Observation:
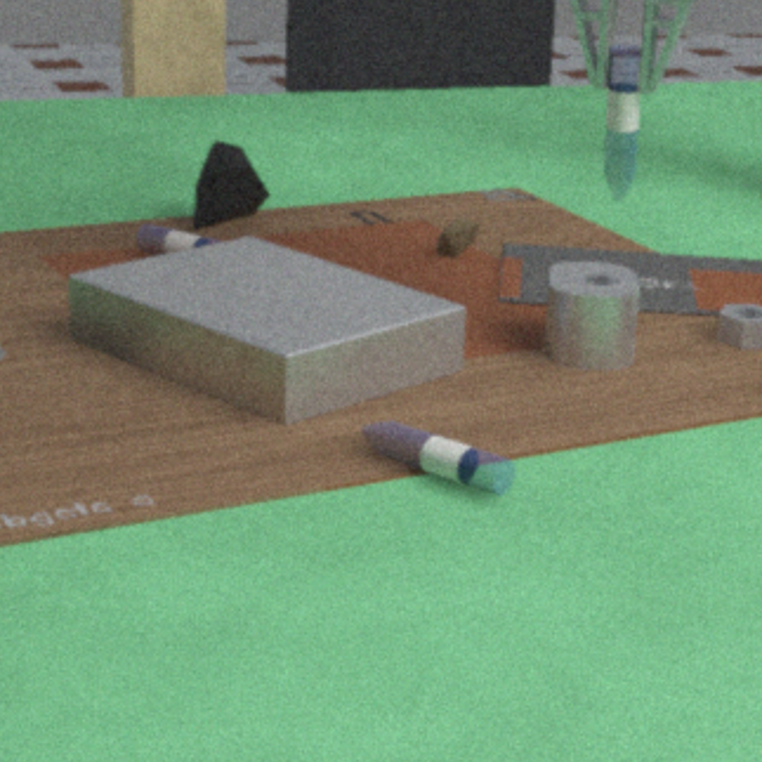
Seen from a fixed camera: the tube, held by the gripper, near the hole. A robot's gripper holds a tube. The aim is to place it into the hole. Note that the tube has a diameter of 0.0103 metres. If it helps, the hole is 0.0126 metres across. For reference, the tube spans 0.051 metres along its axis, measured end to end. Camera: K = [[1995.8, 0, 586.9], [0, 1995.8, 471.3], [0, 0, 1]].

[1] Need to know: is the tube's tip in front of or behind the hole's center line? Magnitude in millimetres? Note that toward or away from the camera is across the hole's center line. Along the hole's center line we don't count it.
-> Unclear from this view: probably between 6 mm in front and 6 mm behind. I'd look again from closer, or from another side.
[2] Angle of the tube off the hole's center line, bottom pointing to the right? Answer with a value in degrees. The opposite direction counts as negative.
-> 1.2
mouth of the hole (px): (600, 280)
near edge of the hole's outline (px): (600, 285)
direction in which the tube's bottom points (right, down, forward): [-0.04, 0.86, 0.51]
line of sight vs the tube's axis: 67.1 degrees
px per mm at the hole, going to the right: 3.0
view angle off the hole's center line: 73.6 degrees
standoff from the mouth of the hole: 28 mm
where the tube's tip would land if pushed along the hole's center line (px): (611, 282)
